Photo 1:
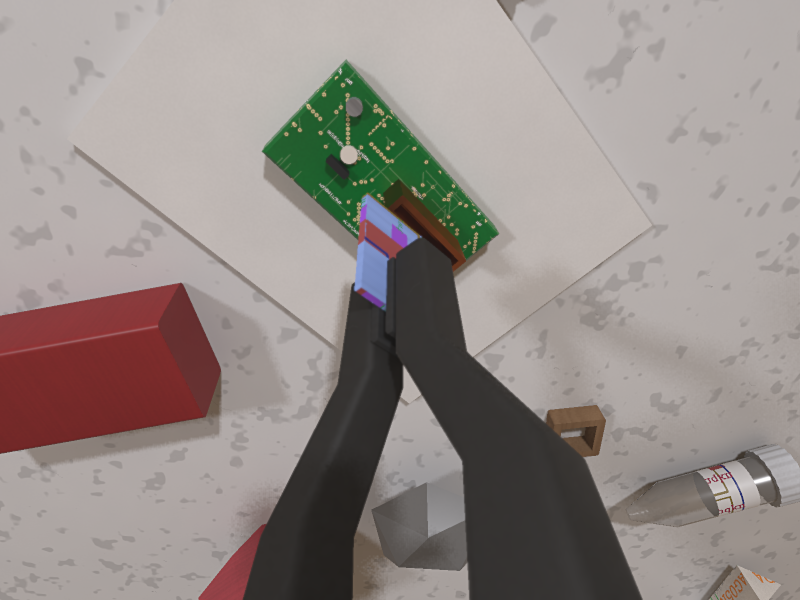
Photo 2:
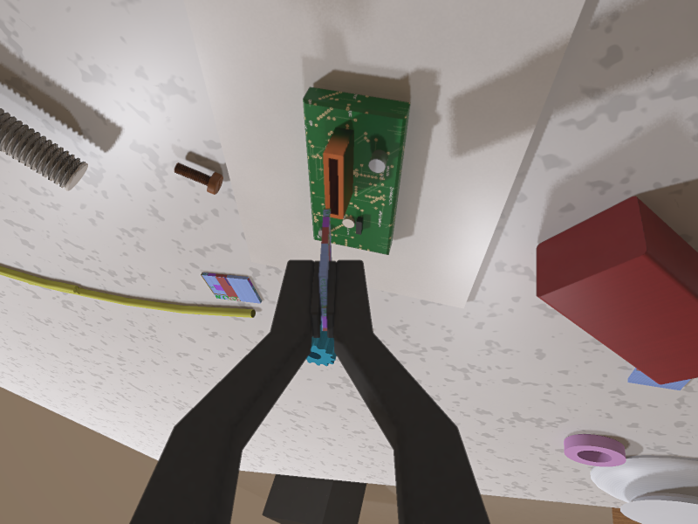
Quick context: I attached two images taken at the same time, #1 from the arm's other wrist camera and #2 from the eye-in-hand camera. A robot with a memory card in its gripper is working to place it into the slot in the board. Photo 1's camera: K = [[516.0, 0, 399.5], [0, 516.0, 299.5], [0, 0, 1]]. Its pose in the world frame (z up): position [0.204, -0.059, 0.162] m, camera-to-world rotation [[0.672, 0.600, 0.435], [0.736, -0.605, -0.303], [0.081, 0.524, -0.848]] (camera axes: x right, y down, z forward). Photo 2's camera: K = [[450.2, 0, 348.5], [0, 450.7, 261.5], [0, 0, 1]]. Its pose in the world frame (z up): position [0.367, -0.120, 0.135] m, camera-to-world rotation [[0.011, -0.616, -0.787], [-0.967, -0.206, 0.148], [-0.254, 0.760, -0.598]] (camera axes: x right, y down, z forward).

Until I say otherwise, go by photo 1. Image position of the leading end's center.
(398, 221)
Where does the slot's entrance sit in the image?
(427, 236)
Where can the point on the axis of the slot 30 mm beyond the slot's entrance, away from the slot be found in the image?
(443, 289)
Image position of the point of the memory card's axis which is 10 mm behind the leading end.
(398, 247)
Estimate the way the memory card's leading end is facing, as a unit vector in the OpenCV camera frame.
[0.00, -0.75, 0.67]
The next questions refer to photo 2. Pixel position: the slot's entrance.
(333, 188)
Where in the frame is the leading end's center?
(328, 236)
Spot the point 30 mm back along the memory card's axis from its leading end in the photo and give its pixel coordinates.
(324, 300)
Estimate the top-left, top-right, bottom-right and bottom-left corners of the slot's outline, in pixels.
(328, 157), (338, 159), (338, 215), (330, 213)
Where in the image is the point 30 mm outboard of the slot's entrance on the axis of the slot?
(306, 255)
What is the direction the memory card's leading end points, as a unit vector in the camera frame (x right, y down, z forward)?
[0.00, -0.68, 0.73]
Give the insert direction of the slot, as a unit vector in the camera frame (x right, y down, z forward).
[0.25, -0.76, 0.60]
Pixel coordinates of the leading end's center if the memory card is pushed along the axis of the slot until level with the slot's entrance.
(335, 215)
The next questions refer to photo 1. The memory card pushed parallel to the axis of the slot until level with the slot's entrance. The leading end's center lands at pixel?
(395, 207)
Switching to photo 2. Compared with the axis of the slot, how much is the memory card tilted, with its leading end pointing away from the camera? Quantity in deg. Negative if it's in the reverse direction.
+13
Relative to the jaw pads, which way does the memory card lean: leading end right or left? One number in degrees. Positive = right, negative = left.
0
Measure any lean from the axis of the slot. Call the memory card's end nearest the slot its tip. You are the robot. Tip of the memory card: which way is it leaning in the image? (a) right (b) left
b
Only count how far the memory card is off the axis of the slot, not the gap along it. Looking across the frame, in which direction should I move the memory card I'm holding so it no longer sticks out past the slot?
To the left.
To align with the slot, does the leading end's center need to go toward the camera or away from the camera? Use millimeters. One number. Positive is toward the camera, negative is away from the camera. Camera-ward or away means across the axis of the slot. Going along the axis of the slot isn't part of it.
+12.3
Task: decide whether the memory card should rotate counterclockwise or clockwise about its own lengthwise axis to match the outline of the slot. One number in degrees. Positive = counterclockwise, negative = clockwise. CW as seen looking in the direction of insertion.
-2
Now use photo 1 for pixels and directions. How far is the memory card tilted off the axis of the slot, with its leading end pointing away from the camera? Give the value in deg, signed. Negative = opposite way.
-15
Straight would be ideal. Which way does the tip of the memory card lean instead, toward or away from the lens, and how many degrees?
Toward the lens, 15°
